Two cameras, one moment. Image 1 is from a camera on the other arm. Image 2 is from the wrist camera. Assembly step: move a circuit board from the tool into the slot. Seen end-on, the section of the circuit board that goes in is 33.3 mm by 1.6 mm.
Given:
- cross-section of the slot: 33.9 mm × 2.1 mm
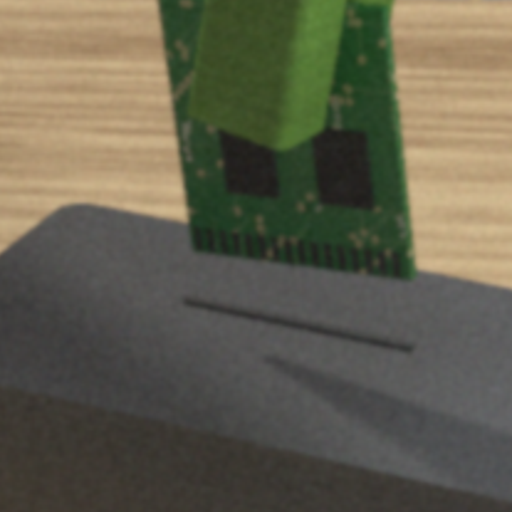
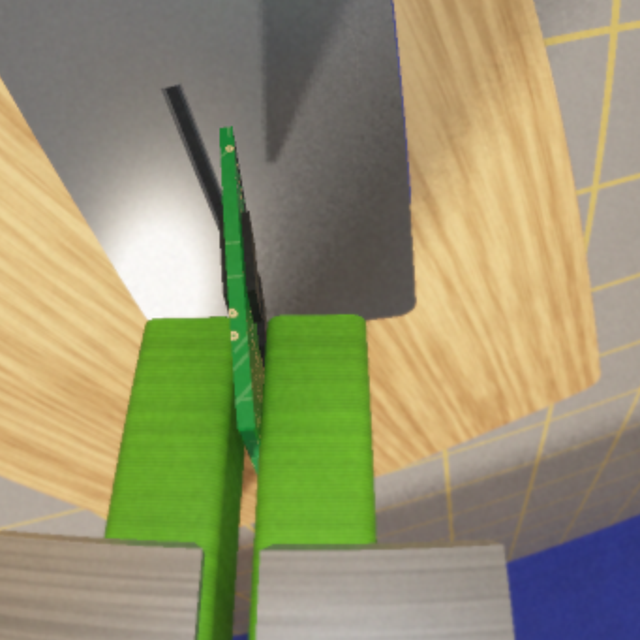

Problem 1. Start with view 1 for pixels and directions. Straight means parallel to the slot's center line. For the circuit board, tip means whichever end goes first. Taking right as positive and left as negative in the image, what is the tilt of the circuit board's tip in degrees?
9°
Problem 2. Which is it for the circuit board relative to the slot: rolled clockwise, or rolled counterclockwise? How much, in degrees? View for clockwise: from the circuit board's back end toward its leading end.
8° clockwise
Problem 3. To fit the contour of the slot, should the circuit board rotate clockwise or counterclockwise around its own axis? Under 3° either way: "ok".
Counterclockwise
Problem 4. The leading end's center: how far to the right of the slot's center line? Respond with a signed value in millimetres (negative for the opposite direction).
0.5
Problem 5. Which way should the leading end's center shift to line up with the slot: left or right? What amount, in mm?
0.5 mm left
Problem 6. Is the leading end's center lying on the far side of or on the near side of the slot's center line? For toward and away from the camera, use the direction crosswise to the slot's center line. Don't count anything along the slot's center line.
Near side
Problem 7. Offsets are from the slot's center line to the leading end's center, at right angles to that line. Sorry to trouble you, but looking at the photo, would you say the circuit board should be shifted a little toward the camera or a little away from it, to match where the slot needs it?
away
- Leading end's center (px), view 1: [302, 264]
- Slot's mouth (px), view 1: [296, 323]
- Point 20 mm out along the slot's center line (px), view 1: [302, 188]
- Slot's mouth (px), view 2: [205, 173]
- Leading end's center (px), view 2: [240, 208]
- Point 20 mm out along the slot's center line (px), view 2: [197, 271]
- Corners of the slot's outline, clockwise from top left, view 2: [164, 90], [179, 86], [238, 241], [226, 243]
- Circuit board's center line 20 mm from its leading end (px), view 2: [250, 338]
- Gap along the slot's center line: 12.5 mm
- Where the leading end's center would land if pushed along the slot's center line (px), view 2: [242, 150]
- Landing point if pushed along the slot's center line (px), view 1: [298, 349]
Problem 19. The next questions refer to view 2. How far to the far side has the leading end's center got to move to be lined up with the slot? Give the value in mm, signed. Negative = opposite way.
5.1
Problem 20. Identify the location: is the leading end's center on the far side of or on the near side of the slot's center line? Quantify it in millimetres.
5.1 mm to the near side
